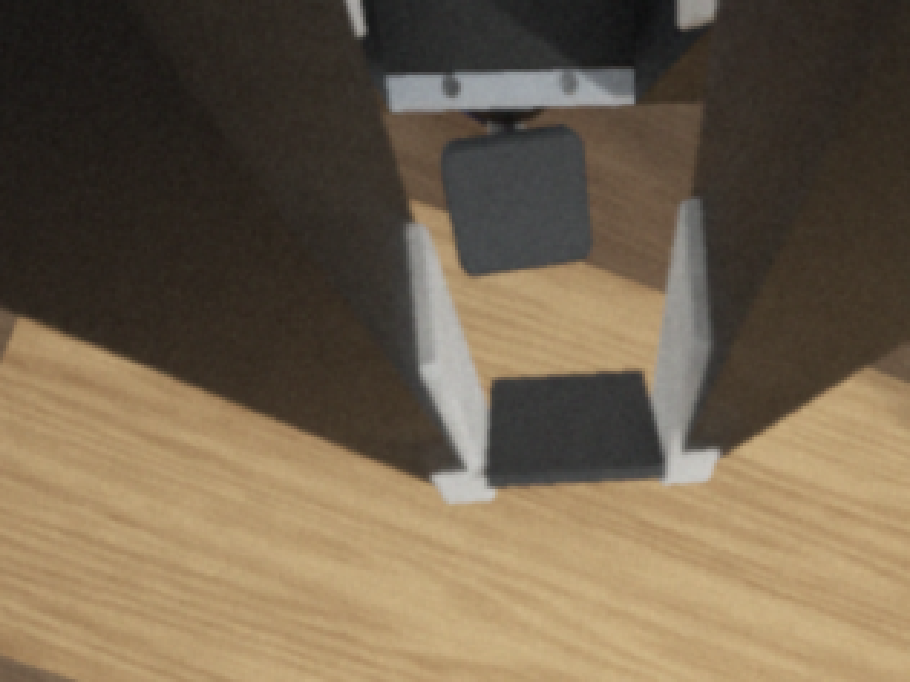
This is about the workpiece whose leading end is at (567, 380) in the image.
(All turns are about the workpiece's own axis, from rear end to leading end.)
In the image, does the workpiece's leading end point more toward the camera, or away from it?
away
